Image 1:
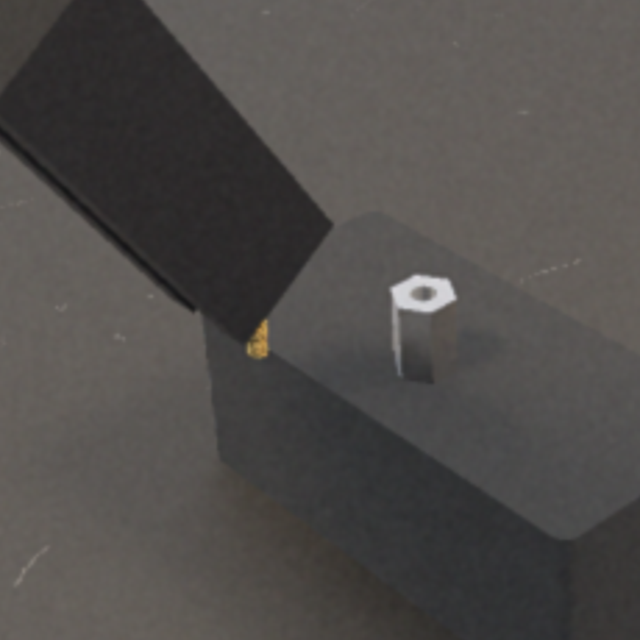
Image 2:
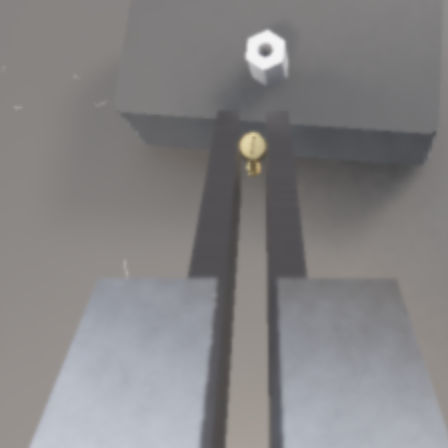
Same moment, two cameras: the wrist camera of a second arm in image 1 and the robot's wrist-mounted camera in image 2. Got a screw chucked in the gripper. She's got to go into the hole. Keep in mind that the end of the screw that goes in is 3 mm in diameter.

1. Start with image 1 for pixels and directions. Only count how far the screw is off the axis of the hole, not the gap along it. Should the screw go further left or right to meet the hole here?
right
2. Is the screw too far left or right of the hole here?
left
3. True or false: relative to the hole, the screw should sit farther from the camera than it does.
True
